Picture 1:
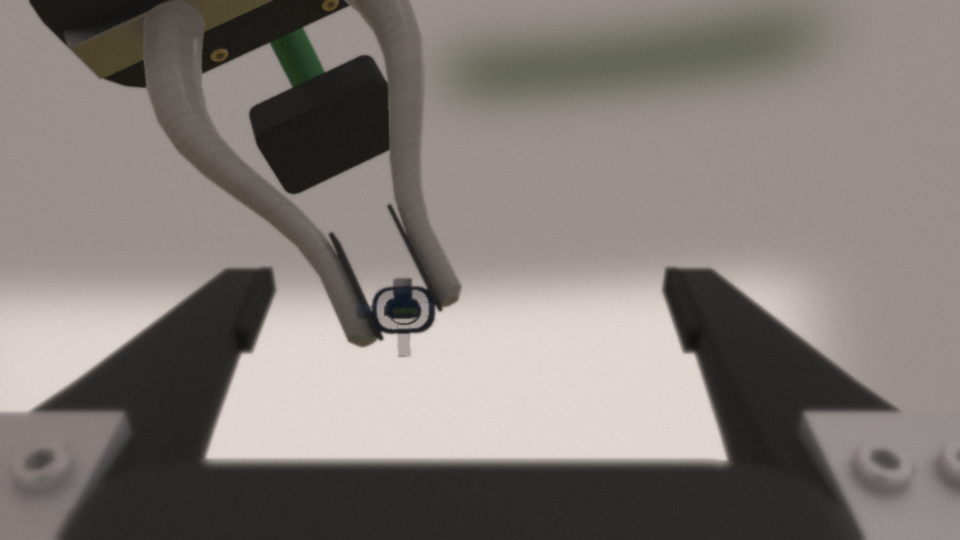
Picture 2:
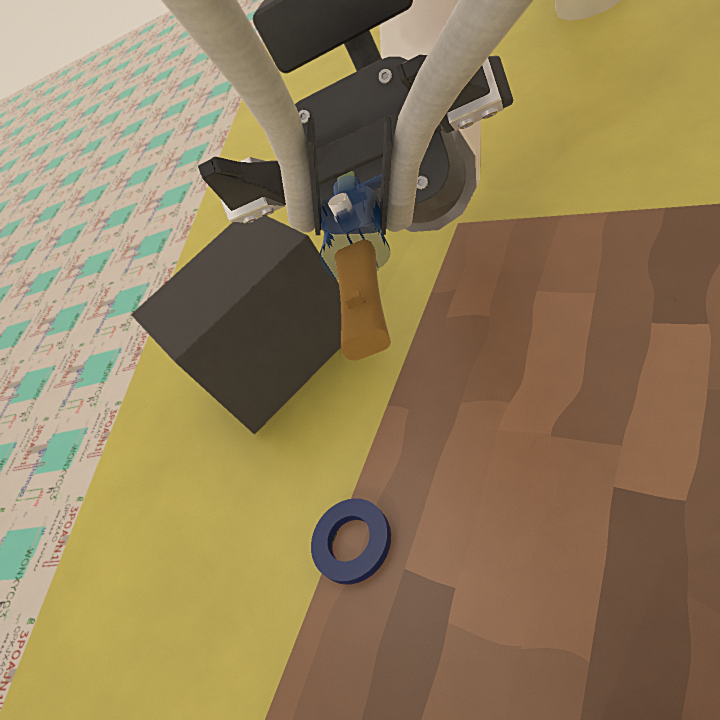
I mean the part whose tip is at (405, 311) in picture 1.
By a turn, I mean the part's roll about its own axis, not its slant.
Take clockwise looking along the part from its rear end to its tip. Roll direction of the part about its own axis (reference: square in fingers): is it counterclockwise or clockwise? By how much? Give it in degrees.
counterclockwise, 25 deg
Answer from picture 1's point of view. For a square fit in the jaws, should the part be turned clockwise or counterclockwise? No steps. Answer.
counterclockwise
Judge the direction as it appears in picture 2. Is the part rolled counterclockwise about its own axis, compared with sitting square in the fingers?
yes
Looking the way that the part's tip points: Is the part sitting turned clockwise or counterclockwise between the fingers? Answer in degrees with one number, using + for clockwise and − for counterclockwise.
-25
